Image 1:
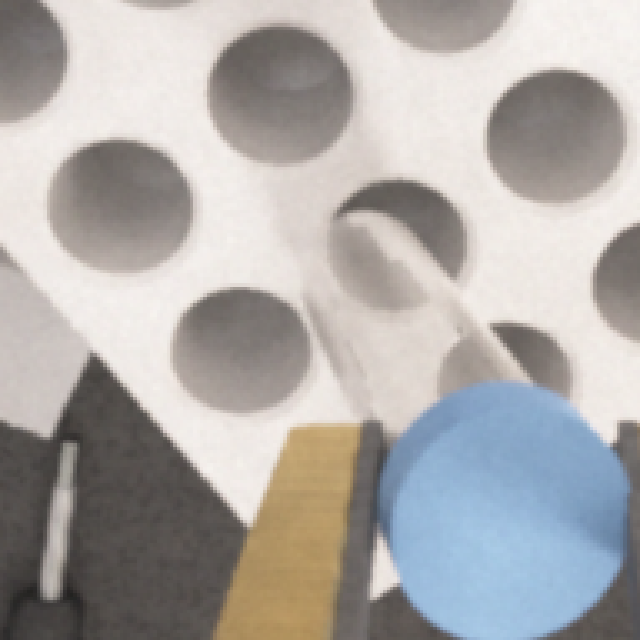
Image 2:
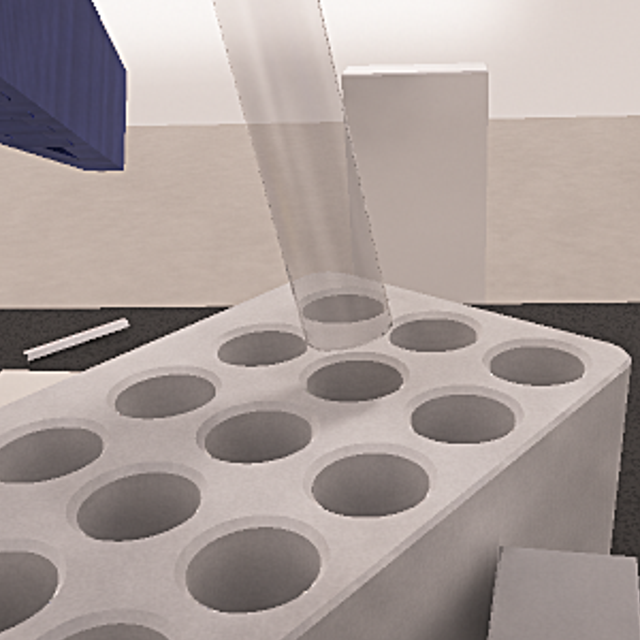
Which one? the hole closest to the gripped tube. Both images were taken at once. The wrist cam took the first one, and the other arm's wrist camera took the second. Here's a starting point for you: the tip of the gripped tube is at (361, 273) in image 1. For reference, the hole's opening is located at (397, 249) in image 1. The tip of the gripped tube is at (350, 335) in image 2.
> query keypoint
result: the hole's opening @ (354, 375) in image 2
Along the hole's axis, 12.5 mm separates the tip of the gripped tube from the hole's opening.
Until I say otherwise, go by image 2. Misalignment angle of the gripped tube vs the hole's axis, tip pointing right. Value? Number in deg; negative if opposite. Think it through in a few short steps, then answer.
Tip at (350, 335)
50 mm back along its center line: (289, 92)
If it were straight, that would be at (334, 89)
The difference has a component of 45.8 px left
At about 5.33 px/mm, that's 45.8 / 5.33 = 8.6 mm
Its rear end leans asin(8.6 / 50) = 10° that way, so its tip points right
=> +10
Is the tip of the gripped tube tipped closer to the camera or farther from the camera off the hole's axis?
Closer
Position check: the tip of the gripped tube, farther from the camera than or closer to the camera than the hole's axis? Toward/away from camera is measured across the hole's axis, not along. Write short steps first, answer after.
Image 2: tip at (350, 335), hole at (354, 375)
Image 1: tip at (361, 273), hole at (397, 249)
Let g be the gap along the axis, d the offset away from image 2's camera, and s the offset to the right in image 2
s ≈ -0.3 mm
In image 2 it looks 8.5 mm out along the axis: 0.89 g + 0.45 d = 8.5
In image 1 it looks -5.4 mm across the axis (right is positive): 0.96 d - 0.29 s = -5.4
Solving: g = 12.4 mm, d = -5.7 mm
=> Closer
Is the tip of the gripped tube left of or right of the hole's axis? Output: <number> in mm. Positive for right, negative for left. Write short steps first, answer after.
Tip at (350, 335), hole at (354, 375)
Gap along the axis ≈ 12.5 mm
Pushed straight in, it lands at (353, 387)
Its miss has a component of 1.2 px left
Scale that way ≈ 4.47 px/mm
Offset = 1.2 / 4.47 = 0.3 mm
=> -0.3
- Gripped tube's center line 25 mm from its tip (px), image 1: (390, 322)
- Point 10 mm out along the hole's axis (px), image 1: (399, 275)
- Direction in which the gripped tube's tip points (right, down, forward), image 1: [-0.23, -0.15, 0.96]
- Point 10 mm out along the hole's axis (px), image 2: (351, 335)
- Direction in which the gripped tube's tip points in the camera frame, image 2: [0.21, 0.89, 0.41]
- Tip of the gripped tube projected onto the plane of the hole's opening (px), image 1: (360, 241)
